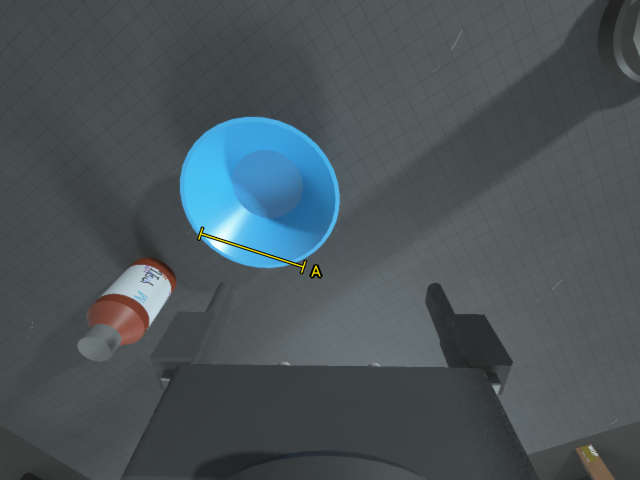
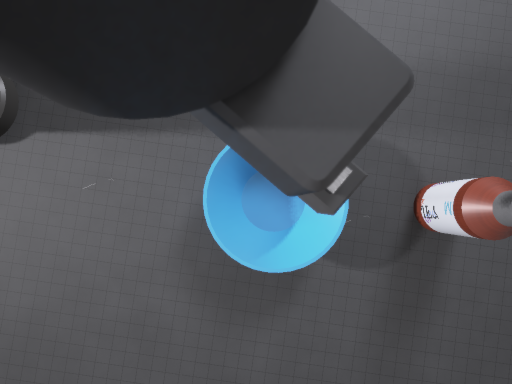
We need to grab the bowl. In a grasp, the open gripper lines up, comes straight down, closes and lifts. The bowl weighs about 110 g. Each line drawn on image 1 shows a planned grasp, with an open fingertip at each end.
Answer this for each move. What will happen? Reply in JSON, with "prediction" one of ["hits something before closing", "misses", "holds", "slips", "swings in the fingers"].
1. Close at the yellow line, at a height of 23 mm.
{"prediction": "slips"}
